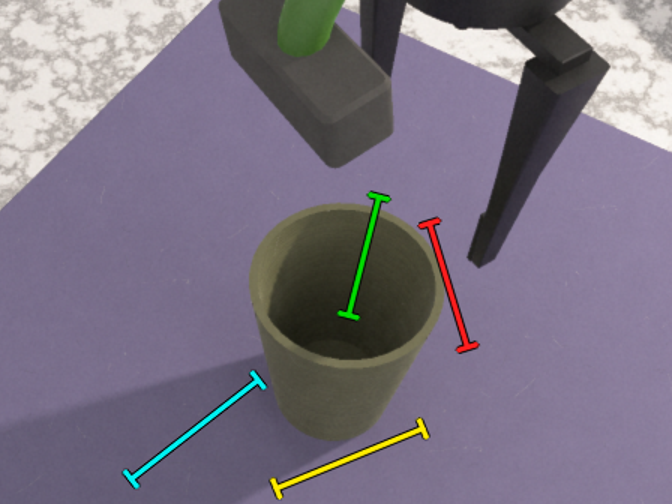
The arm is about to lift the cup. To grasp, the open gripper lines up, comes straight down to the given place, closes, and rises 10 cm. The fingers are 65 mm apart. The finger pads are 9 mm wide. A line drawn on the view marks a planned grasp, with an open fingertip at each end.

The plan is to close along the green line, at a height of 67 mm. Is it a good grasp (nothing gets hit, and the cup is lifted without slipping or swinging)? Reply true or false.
true
